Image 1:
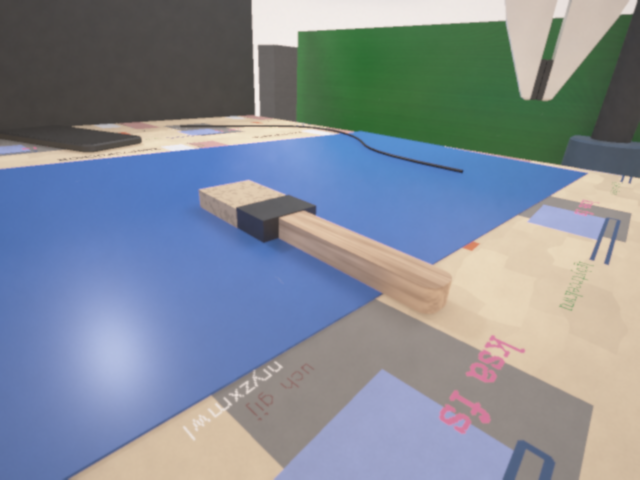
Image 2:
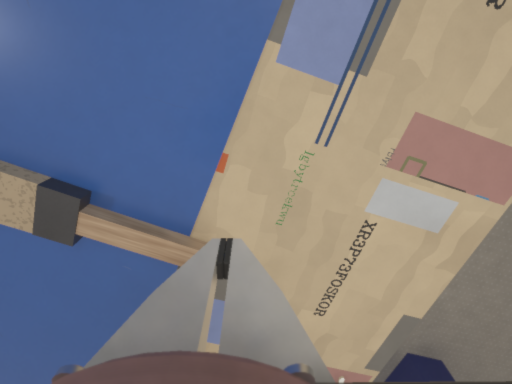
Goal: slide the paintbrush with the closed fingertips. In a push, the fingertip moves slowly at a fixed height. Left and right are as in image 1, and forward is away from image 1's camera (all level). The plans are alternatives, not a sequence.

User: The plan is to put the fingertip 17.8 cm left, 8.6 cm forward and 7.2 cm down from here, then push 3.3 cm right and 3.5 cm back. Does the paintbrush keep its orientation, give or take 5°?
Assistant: Yes.

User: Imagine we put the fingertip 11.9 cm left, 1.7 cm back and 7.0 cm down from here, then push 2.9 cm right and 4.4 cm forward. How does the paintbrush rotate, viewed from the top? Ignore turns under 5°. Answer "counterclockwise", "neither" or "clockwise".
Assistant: counterclockwise

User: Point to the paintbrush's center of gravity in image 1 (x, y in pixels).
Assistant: (289, 223)
